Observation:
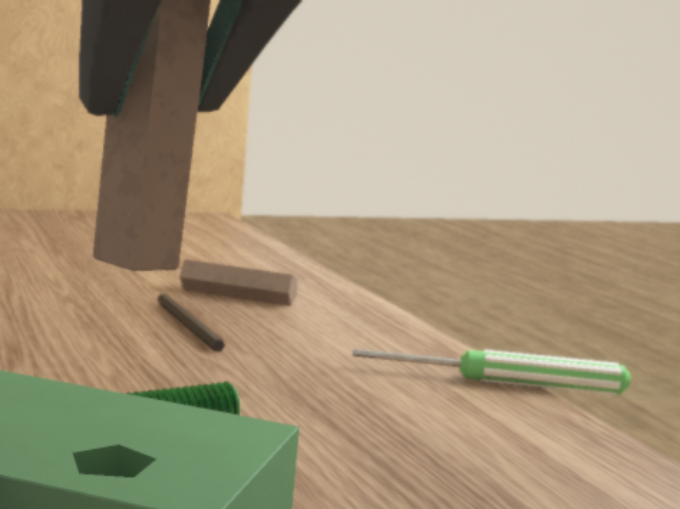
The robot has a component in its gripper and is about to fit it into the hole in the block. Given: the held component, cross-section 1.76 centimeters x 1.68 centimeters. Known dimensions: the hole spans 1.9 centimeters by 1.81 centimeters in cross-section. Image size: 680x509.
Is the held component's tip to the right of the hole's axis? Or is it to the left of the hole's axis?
right

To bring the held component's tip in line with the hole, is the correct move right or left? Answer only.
left

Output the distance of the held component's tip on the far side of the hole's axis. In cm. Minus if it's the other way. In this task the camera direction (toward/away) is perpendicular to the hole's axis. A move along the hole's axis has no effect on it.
-0.24

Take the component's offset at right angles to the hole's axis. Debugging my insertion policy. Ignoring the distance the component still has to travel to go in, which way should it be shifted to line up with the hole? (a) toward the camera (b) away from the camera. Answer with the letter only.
b

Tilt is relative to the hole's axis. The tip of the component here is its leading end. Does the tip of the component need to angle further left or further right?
Further right

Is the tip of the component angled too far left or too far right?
Too far left

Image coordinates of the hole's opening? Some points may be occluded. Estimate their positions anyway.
[112, 461]

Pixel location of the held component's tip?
[136, 262]

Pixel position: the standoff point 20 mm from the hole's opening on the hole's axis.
[115, 375]

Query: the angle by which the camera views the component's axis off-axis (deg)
77.4

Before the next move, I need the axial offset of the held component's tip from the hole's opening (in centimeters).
4.60

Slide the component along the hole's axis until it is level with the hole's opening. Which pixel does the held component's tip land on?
[128, 465]

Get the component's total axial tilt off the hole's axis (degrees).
3.7
